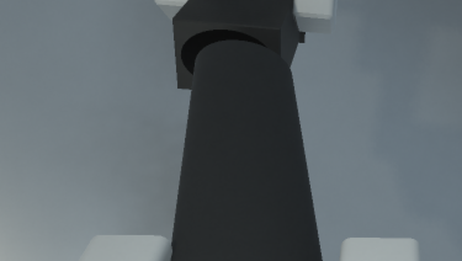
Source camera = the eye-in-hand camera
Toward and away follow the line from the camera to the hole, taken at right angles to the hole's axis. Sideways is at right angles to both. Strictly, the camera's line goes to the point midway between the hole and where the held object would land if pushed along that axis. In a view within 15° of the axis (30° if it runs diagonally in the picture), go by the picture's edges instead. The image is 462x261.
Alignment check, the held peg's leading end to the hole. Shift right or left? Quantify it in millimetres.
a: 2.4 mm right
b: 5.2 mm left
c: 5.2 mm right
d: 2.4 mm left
b
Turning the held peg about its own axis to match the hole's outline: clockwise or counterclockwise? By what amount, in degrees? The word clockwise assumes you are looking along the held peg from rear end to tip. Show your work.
Across its tip, its midline runs from (195, 60) to (291, 82)
Matched to the hole, that would run from (195, 71) to (292, 72)
So it's rolled about 14° clockwise
Answer: 14 deg counterclockwise
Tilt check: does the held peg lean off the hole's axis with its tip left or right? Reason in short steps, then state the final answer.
Tip at (244, 71)
50 mm back along its center line: (246, 174)
If it were straight, that would be at (196, 171)
The difference has a component of 45.7 px right
At about 5.37 px/mm, that's 45.7 / 5.37 = 8.5 mm
Its rear end leans asin(8.5 / 50) = 10° that way, so its tip points left
Answer: left
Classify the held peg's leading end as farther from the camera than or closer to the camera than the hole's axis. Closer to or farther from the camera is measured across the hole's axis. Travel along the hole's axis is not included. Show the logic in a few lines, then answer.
Tip at (244, 71), hole at (227, 59)
Gap along the axis ≈ 10.8 mm
Pushed straight in, it lands at (252, 56)
Its miss has a component of 14.5 px closer to the camera
Scale that way ≈ 3.47 px/mm
Offset = 14.5 / 3.47 = 4.2 mm
Answer: closer
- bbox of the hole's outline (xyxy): [181, 29, 273, 88]
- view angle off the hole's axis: 25 deg
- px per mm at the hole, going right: 3.9
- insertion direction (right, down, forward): [0.01, -0.53, 0.85]
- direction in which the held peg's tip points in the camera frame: [-0.18, -0.54, 0.82]
